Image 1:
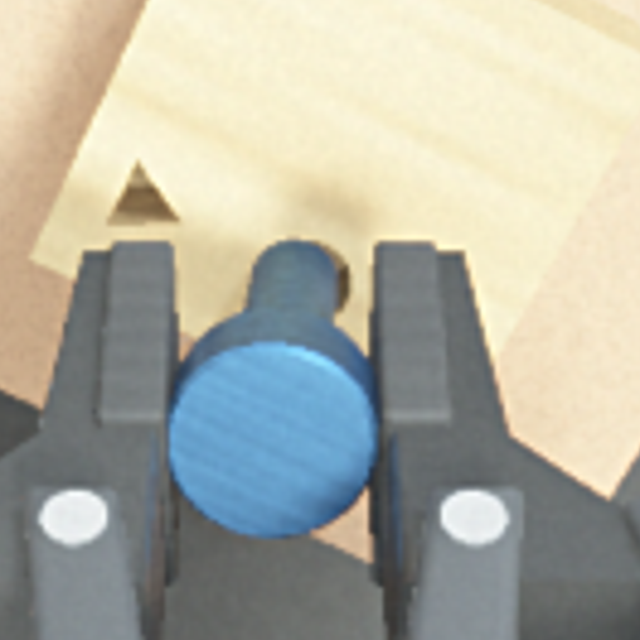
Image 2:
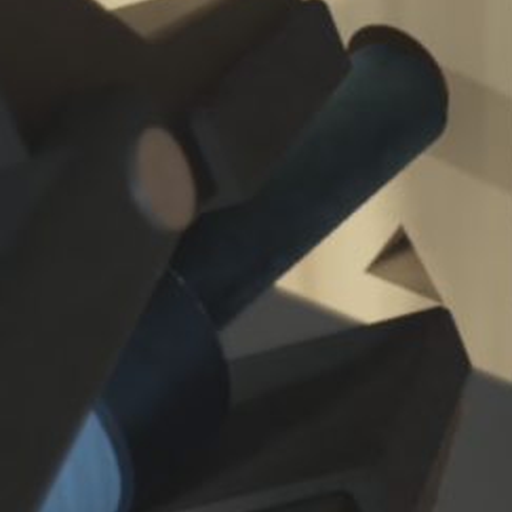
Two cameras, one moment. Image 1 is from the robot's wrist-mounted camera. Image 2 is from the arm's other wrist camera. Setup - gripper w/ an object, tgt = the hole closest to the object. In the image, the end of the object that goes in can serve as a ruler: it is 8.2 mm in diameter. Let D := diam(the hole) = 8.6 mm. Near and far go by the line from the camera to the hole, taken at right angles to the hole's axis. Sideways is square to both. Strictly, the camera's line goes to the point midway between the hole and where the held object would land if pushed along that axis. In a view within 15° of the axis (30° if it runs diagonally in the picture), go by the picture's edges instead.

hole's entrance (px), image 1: [306, 283]
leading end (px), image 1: [294, 280]
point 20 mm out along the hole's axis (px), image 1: [295, 356]
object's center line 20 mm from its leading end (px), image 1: [282, 361]
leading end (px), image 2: [396, 96]
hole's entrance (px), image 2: [396, 78]
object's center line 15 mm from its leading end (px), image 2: [260, 208]
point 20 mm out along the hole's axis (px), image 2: [200, 234]
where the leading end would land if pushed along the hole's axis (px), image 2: [399, 94]
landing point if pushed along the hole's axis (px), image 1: [294, 279]
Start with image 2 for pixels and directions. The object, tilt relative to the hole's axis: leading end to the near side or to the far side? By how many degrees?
2.1° to the far side
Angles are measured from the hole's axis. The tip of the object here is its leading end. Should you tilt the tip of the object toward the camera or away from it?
toward
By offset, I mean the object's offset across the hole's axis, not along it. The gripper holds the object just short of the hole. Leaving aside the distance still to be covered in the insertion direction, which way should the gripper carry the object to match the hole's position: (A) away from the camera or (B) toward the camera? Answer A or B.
B
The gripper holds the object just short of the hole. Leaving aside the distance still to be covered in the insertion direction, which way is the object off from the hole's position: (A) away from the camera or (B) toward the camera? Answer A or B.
A
